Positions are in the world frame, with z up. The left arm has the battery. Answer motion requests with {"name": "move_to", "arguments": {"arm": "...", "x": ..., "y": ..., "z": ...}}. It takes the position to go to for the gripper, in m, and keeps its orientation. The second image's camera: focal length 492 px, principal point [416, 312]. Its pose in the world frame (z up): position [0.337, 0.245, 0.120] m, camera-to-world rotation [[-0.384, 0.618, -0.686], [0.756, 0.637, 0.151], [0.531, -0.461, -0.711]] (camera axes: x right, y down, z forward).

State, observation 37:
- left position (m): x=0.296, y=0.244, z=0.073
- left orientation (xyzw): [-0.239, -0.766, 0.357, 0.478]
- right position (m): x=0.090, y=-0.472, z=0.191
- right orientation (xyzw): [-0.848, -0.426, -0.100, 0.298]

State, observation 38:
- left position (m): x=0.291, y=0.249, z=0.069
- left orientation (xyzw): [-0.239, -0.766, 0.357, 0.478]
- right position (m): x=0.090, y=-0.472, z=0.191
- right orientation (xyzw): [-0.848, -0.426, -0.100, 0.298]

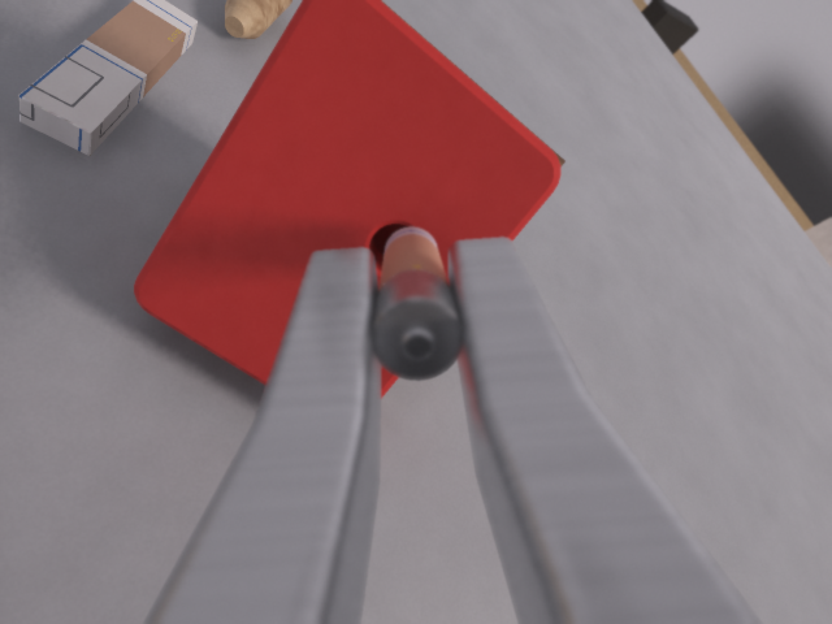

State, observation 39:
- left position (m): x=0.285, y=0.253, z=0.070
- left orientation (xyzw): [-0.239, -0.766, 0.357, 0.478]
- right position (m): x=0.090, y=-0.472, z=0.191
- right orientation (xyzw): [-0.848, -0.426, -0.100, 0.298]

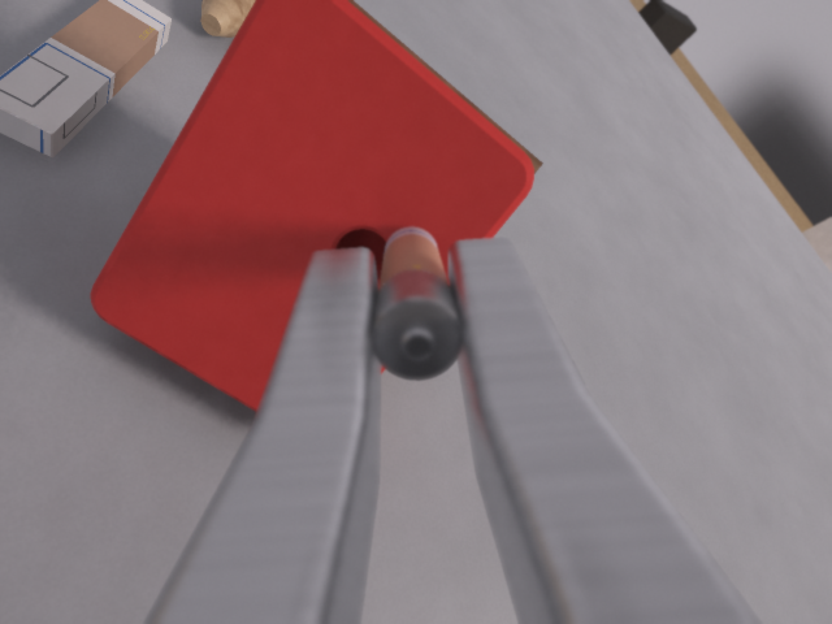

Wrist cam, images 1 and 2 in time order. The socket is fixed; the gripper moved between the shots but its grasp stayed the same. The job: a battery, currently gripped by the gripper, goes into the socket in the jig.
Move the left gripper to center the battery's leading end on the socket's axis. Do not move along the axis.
{"name": "move_to", "arguments": {"arm": "left", "x": 0.289, "y": 0.246, "z": 0.064}}
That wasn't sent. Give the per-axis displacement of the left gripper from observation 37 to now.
x=-0.011, y=0.009, z=-0.003
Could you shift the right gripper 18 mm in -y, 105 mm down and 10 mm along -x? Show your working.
Now at x=0.090, y=-0.472, z=0.191
Move by x=-0.010, y=-0.018, z=-0.105
x: 0.090 - 0.010 = 0.080
y: -0.472 - 0.018 = -0.490
z: 0.191 - 0.105 = 0.086
=> {"name": "move_to", "arguments": {"arm": "right", "x": 0.080, "y": -0.490, "z": 0.086}}
